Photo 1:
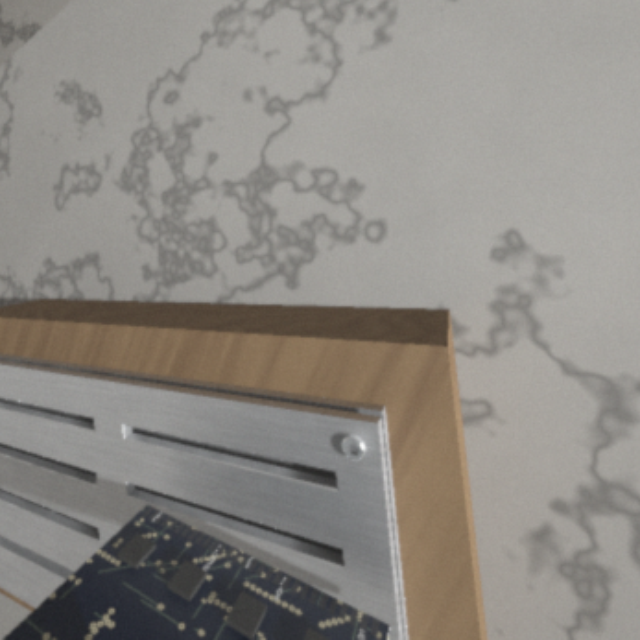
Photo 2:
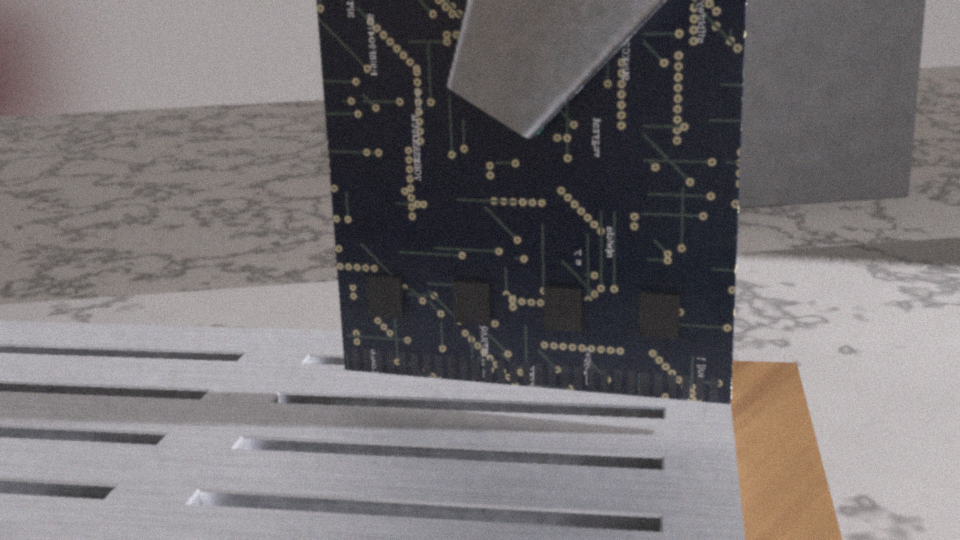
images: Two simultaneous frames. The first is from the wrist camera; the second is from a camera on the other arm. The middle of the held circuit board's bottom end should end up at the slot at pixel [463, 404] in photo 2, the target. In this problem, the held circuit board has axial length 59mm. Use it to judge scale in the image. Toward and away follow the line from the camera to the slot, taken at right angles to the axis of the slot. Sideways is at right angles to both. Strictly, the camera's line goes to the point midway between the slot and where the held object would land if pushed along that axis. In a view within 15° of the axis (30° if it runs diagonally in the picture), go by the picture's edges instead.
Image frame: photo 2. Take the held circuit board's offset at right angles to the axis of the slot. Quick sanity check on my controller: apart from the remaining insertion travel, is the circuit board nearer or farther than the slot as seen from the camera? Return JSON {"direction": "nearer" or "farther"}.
{"direction": "nearer"}

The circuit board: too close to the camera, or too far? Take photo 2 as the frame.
Too close

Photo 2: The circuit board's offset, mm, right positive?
10.3 mm

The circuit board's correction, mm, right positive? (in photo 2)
-10.3 mm

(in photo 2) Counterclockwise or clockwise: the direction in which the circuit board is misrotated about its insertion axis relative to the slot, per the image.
clockwise
